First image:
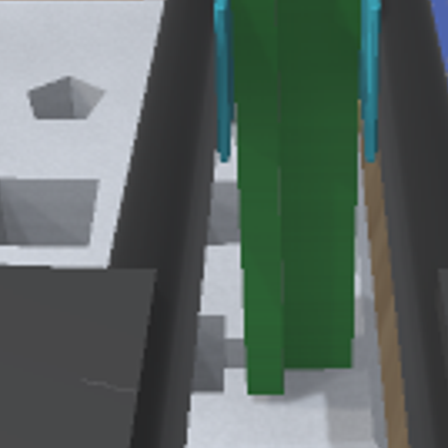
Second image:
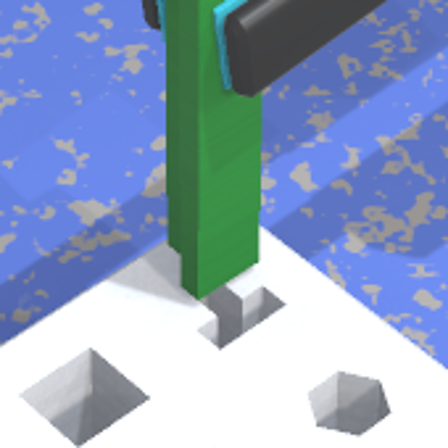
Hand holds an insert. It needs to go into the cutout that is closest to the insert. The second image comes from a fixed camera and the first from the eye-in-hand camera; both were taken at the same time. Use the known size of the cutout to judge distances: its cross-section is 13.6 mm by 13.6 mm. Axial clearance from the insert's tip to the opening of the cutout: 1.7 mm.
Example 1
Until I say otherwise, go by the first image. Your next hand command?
Move the insert 7.7 mm to the left and 2.7 mm away from the viewer. Then push it straight in.
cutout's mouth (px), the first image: (236, 353)
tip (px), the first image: (300, 357)
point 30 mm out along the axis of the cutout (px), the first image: (227, 163)
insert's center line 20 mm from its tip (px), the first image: (299, 234)
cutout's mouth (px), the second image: (223, 302)
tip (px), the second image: (202, 259)
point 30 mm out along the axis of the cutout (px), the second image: (225, 158)
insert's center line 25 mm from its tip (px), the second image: (203, 140)
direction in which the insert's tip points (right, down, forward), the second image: [-0.05, 0.82, 0.57]
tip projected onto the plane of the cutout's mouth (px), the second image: (202, 267)
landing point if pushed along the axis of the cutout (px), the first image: (300, 367)

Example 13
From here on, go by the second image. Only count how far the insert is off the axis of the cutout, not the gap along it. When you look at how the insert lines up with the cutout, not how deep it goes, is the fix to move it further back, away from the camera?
No

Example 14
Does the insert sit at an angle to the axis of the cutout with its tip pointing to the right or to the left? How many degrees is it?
0°
